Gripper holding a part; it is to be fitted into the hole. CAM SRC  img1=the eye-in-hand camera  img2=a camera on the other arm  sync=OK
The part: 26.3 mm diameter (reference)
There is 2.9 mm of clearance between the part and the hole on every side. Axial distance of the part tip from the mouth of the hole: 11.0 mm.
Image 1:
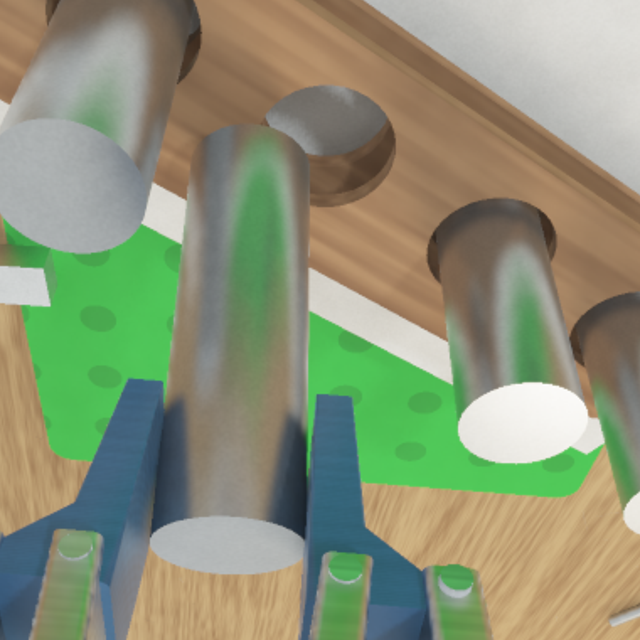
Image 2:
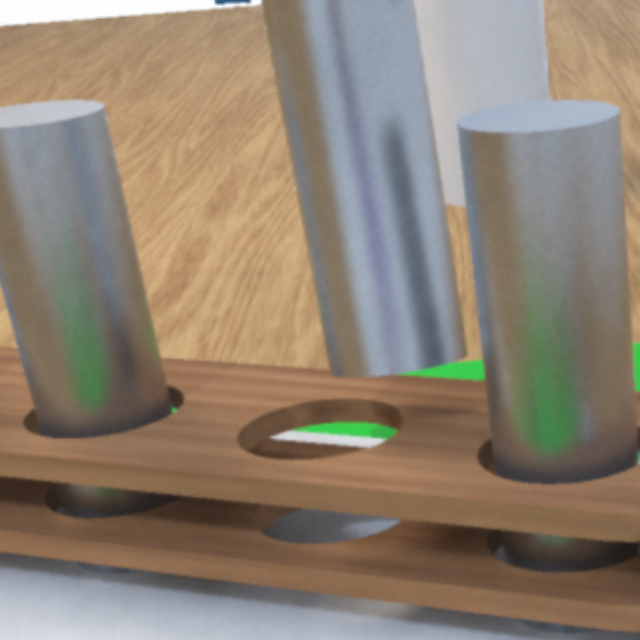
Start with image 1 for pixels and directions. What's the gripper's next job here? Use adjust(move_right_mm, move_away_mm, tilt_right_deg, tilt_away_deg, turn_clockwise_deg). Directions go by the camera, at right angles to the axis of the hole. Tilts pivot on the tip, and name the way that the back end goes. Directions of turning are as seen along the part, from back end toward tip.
adjust(16.5, 0.5, -2, -10, 0)
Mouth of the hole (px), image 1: (325, 149)
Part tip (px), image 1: (250, 170)
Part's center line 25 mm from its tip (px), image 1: (245, 258)
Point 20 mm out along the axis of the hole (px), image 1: (324, 202)
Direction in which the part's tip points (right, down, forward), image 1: [0.02, -0.85, 0.52]
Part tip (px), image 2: (399, 363)
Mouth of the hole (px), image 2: (321, 427)
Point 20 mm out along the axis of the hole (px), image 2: (303, 325)
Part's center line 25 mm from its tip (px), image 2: (375, 225)
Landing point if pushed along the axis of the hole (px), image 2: (407, 418)
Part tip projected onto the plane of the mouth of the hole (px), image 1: (253, 142)
